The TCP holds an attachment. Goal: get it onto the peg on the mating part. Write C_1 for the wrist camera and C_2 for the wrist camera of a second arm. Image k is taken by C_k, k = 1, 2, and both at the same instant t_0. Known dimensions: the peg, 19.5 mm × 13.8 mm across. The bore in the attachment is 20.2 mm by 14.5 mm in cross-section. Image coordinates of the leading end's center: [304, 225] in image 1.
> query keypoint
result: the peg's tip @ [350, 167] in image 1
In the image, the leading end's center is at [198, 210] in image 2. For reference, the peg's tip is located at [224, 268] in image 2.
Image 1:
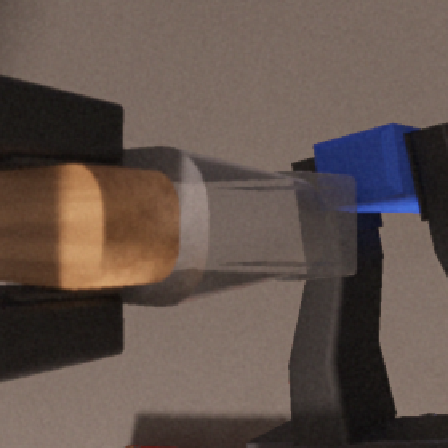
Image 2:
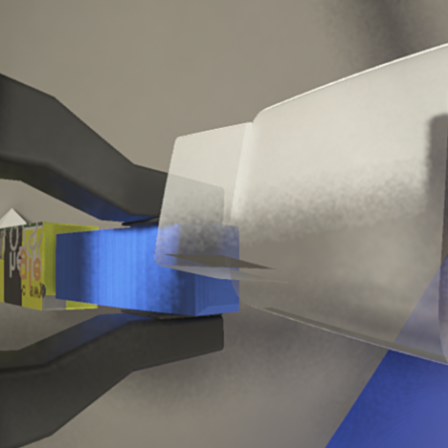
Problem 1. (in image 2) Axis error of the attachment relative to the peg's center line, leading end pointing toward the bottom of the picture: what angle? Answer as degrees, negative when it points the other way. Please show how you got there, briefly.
Leading end at [198, 210]
50 mm back along its center line: [445, 197]
If it were straight, that would be at [446, 189]
The difference has a component of 8.9 px toward the bottom of the picture
At about 6.86 px/mm, that's 8.9 / 6.86 = 1.3 mm
Its rear end leans asin(1.3 / 50) = 1° that way, so its leading end points toward the top of the picture
Answer: -1
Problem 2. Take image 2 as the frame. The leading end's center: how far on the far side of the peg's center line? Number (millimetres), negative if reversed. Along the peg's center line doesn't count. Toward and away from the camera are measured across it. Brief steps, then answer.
Image 2: leading end at [198, 210], peg at [224, 268]
Image 1: leading end at [304, 225], peg at [350, 167]
Let g be the gap along the axis, d the offset away from image 2's camera, and s the offset downward in image 2
s ≈ -12.3 mm
In image 2 it looks -5.3 mm out along the axis: 0.73 g + 0.68 d + 0.06 s = -5.3
In image 1 it looks 12.6 mm across the axis (down is positive): -0.93 d - 0.36 s = 12.6
Solving: g = 1.9 mm, d = -8.8 mm
Answer: -8.8
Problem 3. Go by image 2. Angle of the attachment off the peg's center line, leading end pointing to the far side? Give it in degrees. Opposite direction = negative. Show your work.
If it were straight, the attachment would be seen about 44° from end-on
It's seen about 43° from end-on
Its rear end leans 44 - 43 = 1° to the near side, so its leading end points to the far side
Answer: +1
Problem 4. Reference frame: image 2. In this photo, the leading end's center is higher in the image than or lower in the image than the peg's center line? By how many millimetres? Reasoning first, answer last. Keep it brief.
Leading end at [198, 210], peg at [224, 268]
Gap along the axis ≈ 1.8 mm
Pushed straight on, it lands at [192, 211]
Its miss has a component of 59.2 px toward the top of the picture
Scale that way ≈ 4.83 px/mm
Offset = 59.2 / 4.83 = 12.3 mm
Answer: 12.3 mm higher
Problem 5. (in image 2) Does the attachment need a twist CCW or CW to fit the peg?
It needs a 9° twist CCW.
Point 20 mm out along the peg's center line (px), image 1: [285, 160]
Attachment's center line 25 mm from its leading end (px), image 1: [220, 226]
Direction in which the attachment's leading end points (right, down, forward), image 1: [0.53, 0.03, 0.85]
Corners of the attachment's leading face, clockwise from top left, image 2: [175, 134], [238, 166], [222, 279], [151, 264]
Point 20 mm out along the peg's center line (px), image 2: [300, 269]
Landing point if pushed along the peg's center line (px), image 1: [310, 225]
